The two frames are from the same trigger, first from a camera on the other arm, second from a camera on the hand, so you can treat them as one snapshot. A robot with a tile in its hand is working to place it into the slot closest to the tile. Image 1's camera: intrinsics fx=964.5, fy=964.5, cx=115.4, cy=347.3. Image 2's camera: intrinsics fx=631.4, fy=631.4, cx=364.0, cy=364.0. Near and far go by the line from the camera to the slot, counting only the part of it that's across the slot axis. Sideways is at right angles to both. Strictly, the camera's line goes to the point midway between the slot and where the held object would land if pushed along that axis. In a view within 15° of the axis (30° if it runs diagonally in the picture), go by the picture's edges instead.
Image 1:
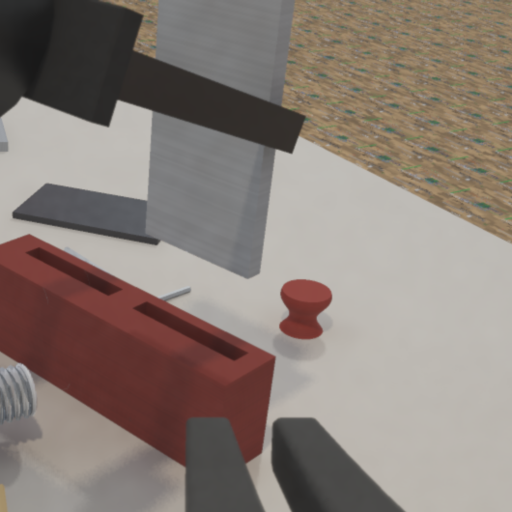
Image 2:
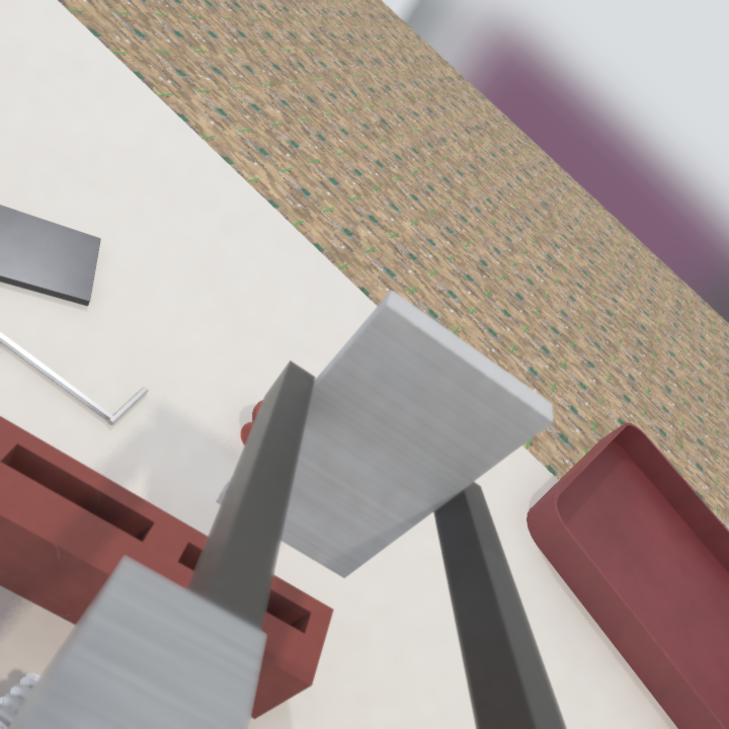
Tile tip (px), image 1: (200,253)
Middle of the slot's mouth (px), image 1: (188,329)
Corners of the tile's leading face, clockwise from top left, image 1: (145,233), (157,228), (259,274), (247,279)
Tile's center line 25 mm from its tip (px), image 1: (206,184)
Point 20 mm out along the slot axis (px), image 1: (192,279)
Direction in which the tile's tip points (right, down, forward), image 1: [-0.04, 0.85, 0.52]
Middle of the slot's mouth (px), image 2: (247,588)
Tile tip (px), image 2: (284,533)
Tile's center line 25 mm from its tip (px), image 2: (325,494)
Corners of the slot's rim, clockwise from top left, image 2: (188,541), (311,612), (304,633), (177,561)
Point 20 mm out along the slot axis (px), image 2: (275,563)
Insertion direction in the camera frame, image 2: [-0.54, 0.59, 0.60]
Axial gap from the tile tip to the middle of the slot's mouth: 27 mm
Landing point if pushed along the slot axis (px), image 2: (247,568)
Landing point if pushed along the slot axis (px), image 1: (194,321)
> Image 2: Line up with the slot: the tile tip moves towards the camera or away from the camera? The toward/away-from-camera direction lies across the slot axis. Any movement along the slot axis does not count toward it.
Towards
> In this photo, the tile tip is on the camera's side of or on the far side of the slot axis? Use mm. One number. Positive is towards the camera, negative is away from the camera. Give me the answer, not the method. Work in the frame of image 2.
-5
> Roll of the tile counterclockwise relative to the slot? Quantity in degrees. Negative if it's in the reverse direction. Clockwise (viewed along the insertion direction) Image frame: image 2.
0
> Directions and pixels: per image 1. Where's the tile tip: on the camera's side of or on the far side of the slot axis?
Far side
